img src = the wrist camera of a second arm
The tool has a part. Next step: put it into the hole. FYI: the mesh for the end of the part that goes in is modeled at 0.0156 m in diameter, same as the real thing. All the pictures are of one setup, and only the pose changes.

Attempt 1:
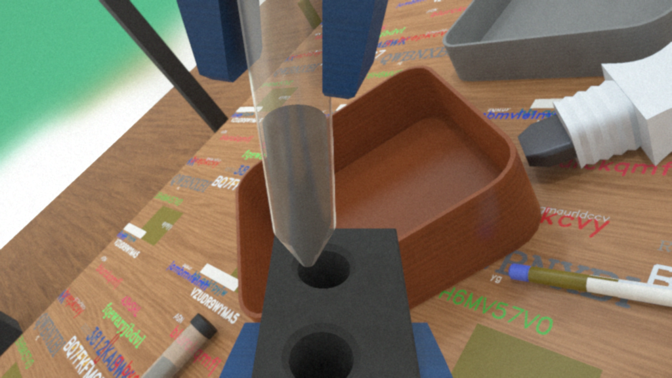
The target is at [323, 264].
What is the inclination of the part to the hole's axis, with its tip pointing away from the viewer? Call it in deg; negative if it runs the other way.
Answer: 5
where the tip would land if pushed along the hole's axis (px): [309, 295]

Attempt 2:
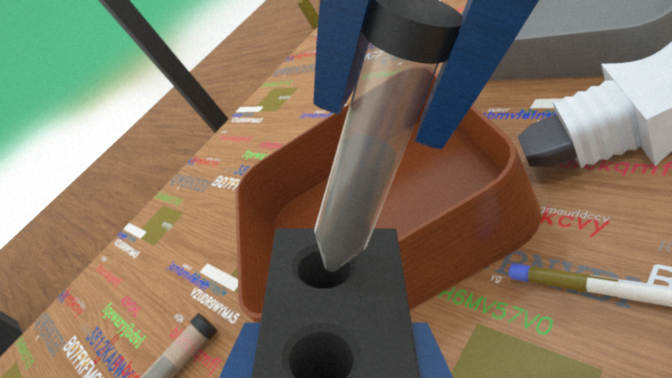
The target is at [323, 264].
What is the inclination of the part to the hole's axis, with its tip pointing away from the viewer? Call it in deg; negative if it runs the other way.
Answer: 5
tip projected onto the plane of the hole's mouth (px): [330, 268]

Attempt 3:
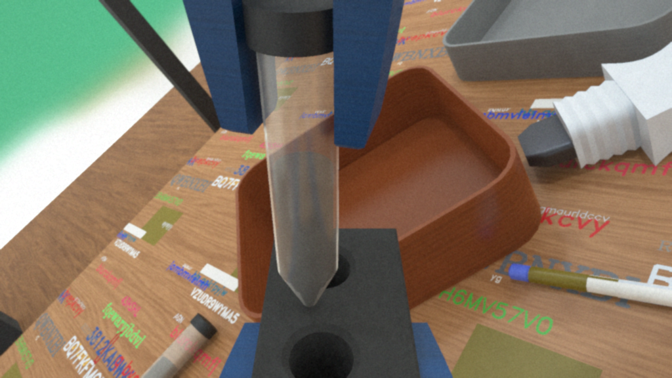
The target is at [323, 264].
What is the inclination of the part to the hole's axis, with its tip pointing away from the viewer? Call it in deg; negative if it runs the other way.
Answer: 0
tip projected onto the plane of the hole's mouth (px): [309, 305]

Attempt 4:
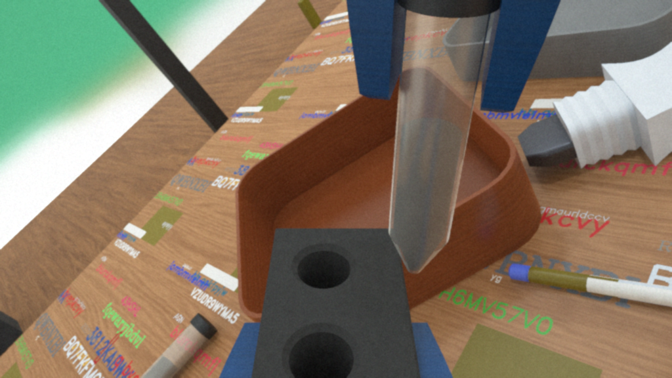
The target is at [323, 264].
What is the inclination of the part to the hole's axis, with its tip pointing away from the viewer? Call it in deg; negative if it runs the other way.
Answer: 3
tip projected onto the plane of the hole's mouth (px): [411, 289]

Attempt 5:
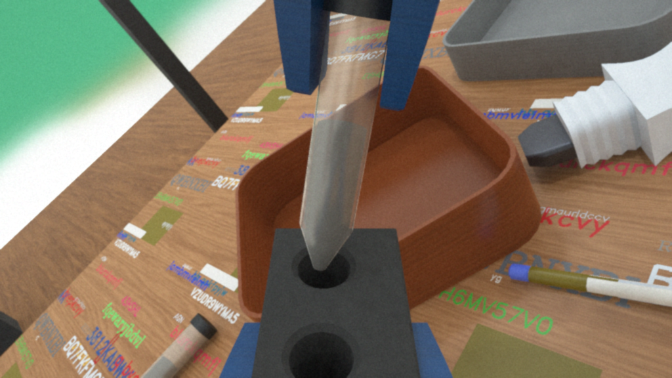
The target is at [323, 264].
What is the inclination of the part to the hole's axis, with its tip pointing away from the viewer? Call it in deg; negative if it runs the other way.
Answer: -13
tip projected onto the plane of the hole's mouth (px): [319, 268]

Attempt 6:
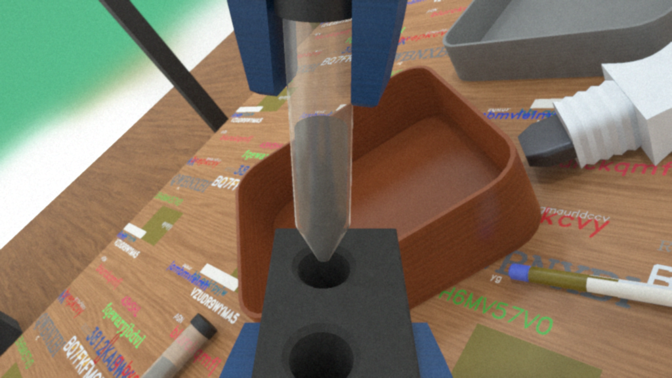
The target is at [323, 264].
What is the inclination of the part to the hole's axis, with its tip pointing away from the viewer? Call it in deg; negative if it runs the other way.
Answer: 0
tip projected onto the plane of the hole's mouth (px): [323, 264]

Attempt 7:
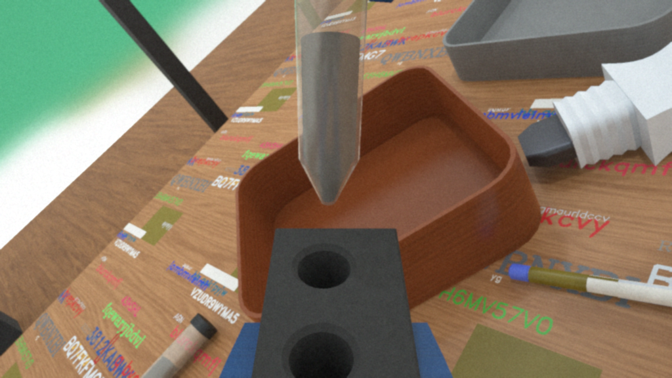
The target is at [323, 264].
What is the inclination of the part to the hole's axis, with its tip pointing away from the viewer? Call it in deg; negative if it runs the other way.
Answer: -2
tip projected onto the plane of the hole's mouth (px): [329, 265]
